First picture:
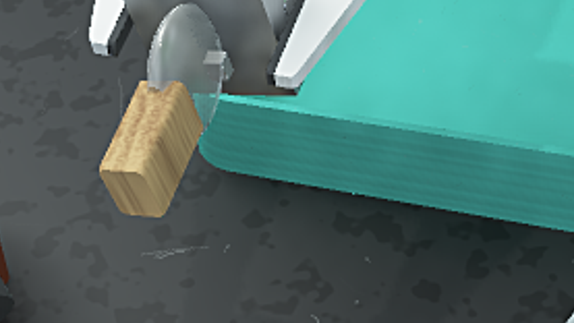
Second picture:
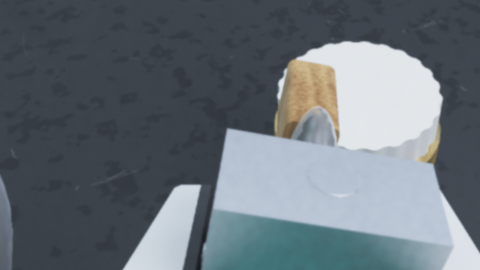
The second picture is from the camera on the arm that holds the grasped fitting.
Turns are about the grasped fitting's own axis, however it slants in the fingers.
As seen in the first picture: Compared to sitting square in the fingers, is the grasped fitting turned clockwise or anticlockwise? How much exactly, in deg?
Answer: 12° anticlockwise
